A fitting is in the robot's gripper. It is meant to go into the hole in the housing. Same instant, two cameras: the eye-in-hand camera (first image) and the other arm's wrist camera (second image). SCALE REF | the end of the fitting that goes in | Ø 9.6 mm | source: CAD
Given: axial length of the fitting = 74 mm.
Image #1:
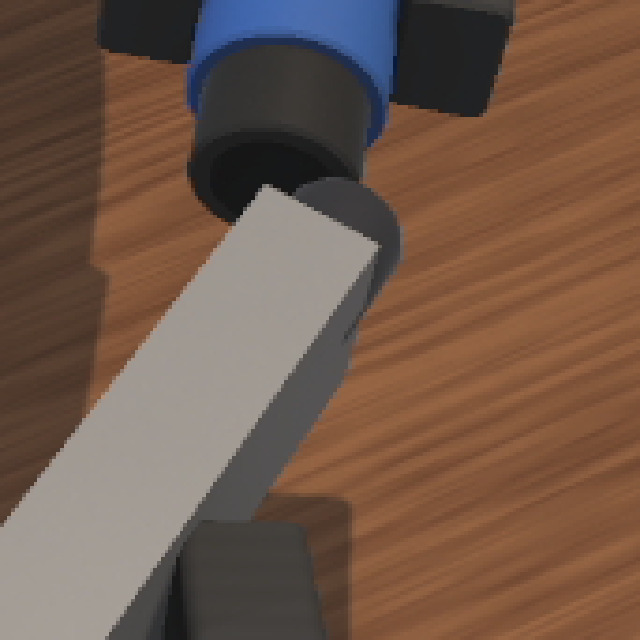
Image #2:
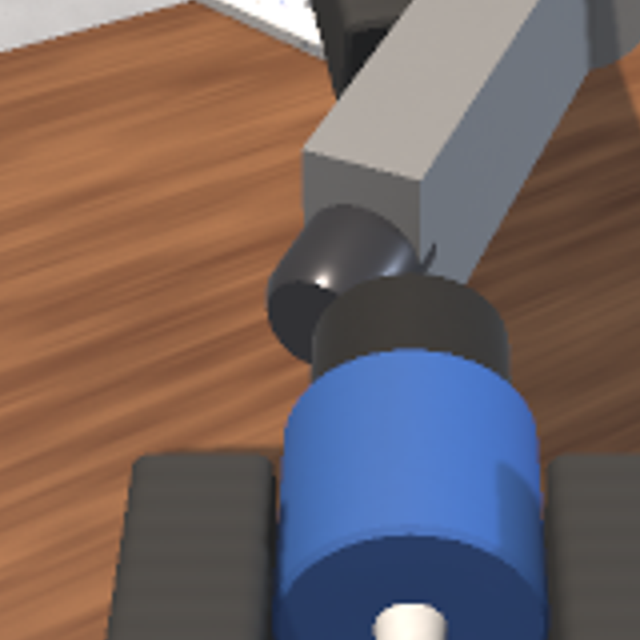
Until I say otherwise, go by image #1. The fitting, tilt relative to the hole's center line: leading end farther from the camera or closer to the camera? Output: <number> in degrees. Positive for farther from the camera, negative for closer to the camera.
0
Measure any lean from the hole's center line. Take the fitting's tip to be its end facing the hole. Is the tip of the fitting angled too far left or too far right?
Too far right
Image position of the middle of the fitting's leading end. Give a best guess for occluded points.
[354, 216]
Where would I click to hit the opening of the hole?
[272, 185]
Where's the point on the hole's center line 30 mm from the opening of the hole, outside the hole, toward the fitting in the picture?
[221, 511]
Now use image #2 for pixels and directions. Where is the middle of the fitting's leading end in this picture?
[316, 326]
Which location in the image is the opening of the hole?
[410, 344]
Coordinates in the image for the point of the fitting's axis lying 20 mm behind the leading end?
[421, 165]
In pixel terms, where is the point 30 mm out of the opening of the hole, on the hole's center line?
[410, 87]
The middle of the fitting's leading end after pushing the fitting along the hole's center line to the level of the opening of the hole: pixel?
[315, 342]
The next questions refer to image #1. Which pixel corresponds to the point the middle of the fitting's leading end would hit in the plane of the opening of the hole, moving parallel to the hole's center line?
[356, 200]
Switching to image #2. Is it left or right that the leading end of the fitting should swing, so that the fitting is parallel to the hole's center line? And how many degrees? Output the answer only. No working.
22 deg right
